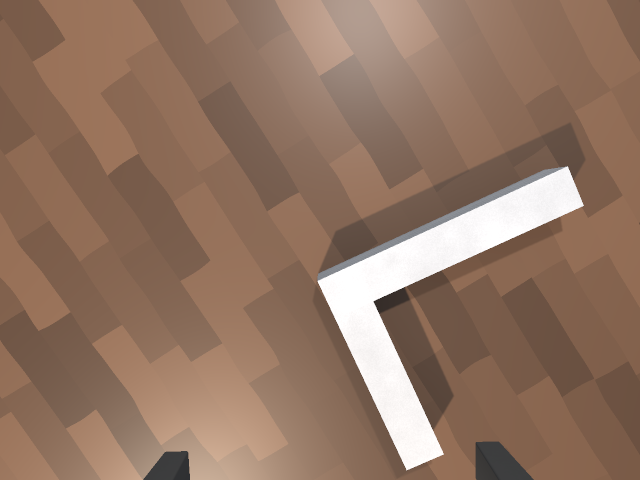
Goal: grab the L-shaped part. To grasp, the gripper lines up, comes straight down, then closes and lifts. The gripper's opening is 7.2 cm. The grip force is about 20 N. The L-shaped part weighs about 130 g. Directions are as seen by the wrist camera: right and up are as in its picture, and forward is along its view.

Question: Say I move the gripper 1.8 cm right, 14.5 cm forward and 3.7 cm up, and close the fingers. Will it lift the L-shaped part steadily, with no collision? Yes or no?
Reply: No

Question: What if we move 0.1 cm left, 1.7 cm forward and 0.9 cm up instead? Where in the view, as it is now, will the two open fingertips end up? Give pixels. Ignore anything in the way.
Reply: [205, 406] and [452, 398]

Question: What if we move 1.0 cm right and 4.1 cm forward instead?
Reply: [255, 405] and [460, 398]
